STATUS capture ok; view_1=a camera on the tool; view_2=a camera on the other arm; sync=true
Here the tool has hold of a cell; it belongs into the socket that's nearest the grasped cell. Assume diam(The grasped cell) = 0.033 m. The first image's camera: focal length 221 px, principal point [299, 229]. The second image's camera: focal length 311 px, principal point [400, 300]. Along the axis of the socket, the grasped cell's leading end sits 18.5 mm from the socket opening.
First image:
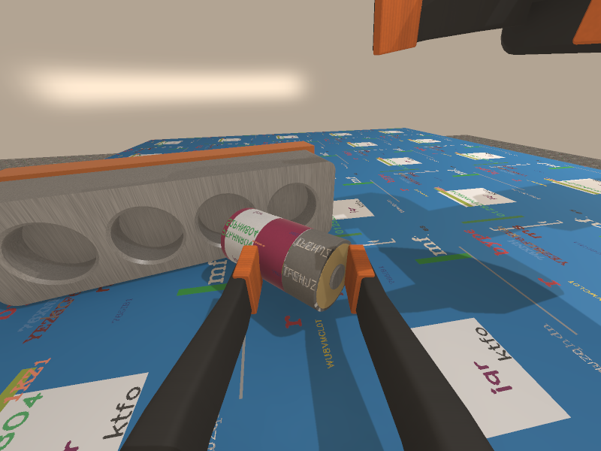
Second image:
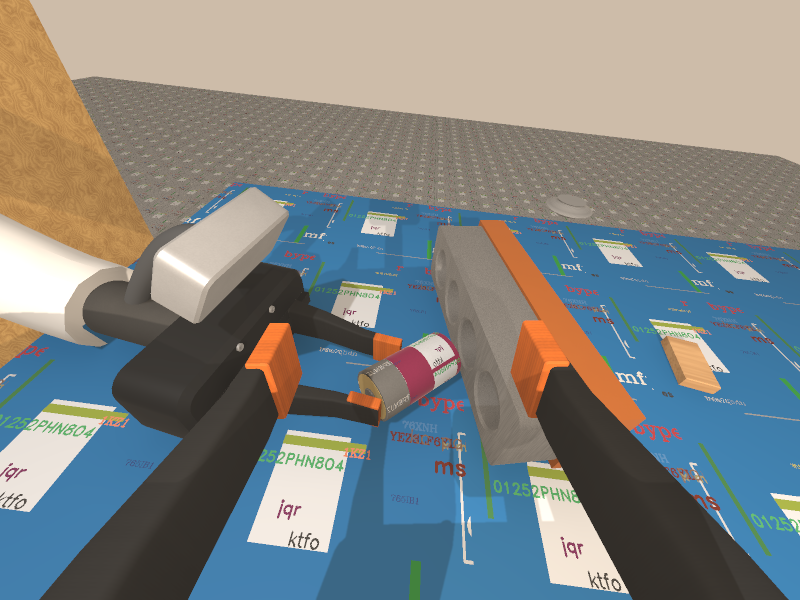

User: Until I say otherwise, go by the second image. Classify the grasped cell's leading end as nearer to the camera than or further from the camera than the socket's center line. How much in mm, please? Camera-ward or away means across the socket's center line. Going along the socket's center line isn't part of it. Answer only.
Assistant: nearer, 4.1 mm

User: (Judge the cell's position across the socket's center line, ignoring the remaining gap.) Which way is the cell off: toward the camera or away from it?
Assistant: Toward the camera, 4.1 mm.

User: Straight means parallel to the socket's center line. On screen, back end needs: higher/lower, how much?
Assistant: Higher, 23°

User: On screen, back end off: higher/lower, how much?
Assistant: Lower, 23°

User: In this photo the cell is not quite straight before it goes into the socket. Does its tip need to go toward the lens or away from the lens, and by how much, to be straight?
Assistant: Toward the lens, 21°

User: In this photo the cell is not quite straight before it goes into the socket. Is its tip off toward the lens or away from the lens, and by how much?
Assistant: Away from the lens, 21°

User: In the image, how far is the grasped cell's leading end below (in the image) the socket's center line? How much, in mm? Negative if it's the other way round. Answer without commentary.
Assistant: 6.4

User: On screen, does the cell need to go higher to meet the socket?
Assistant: Yes
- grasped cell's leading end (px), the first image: [245, 235]
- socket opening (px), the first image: [228, 222]
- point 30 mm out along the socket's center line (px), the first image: [234, 247]
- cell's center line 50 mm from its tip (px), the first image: [315, 266]
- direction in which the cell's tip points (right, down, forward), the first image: [-0.78, -0.28, 0.55]
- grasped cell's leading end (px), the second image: [443, 353]
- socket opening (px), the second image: [466, 343]
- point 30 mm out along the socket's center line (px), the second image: [426, 345]
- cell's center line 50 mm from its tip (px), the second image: [386, 387]
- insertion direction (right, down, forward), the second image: [0.99, -0.02, 0.14]
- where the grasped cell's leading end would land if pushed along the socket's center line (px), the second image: [468, 352]
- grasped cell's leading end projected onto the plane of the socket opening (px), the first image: [240, 220]
